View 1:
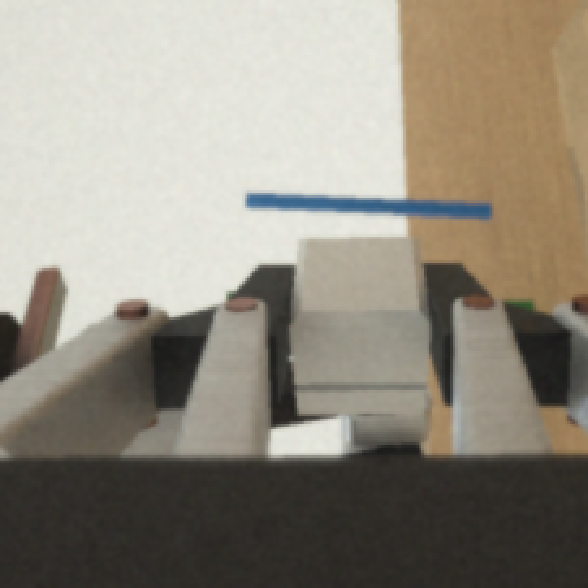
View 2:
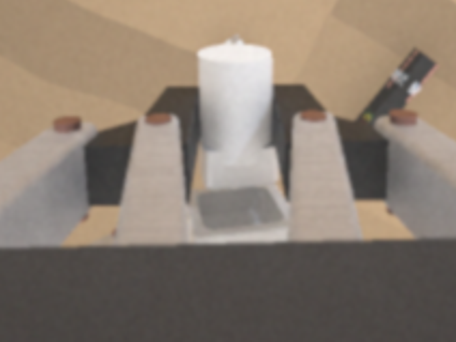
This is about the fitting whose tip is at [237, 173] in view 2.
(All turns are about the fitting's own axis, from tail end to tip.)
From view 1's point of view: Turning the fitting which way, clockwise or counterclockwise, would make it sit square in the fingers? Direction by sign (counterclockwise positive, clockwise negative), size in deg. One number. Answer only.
8
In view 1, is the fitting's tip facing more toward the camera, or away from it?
toward
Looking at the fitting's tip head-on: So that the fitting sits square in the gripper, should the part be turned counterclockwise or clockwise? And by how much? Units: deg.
counterclockwise, 8°
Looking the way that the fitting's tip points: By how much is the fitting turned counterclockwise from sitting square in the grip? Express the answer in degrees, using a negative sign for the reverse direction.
8
